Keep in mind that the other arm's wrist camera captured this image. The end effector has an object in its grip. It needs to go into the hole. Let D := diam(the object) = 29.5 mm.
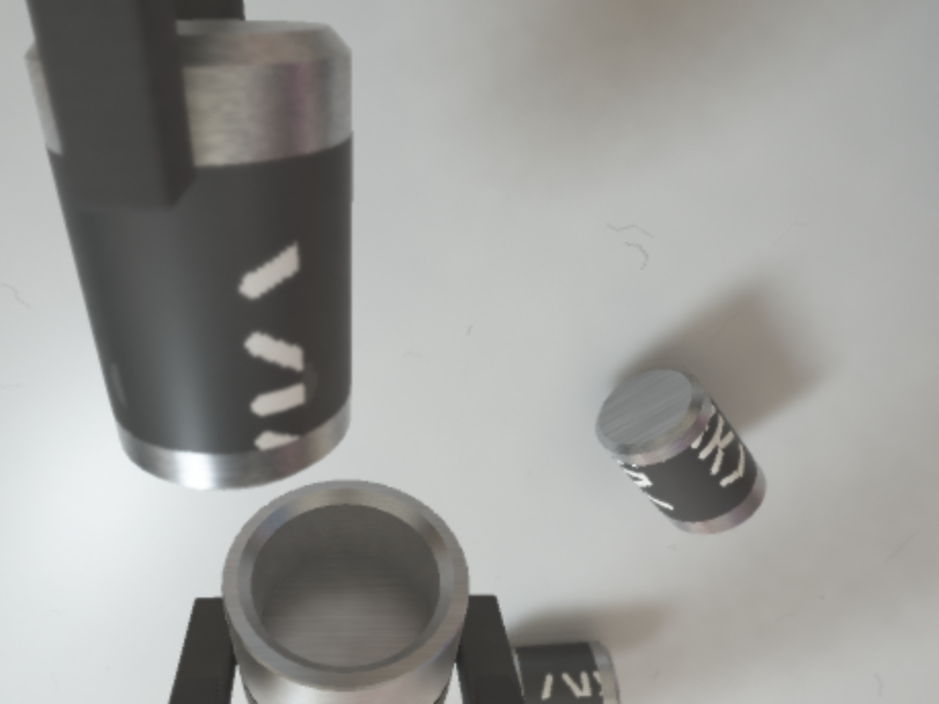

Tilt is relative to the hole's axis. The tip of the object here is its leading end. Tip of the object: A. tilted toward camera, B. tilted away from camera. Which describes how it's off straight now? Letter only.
A
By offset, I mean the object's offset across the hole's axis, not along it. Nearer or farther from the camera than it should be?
farther
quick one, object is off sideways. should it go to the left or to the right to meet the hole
to the right
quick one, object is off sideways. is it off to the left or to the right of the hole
to the left
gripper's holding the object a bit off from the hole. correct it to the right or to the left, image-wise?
to the right
